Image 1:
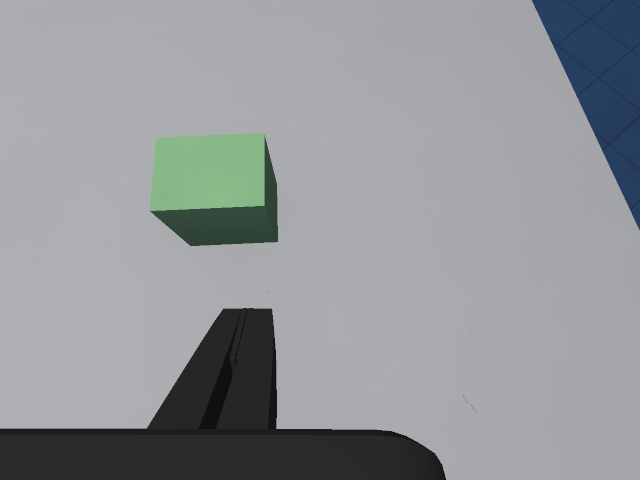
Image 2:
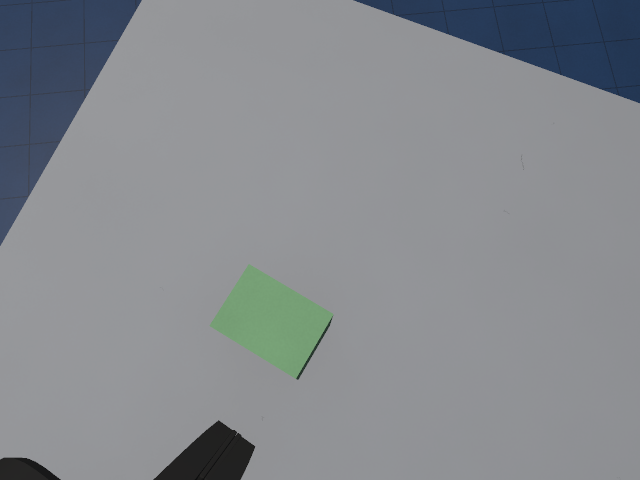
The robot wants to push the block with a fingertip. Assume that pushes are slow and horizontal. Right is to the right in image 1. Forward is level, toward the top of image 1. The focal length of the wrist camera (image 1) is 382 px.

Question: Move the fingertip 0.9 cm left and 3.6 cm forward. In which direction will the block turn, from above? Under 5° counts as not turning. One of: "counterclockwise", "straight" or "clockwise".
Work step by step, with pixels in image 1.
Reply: The push goes from (249, 320) to (229, 218).
In image 1, it goes mostly up.
The center of mass is at (223, 195). Projected to the push's height, it's at (229, 205).
The push's line passes through the center of mass.
Pushing up, through the center of mass, slides it with almost no turn.
Answer: straight

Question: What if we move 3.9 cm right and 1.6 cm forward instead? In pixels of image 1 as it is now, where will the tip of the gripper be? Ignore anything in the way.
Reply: (363, 274)

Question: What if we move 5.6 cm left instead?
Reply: (82, 320)

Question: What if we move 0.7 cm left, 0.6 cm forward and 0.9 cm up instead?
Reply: (223, 298)

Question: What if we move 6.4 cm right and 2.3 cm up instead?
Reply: (465, 313)

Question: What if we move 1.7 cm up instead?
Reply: (239, 315)
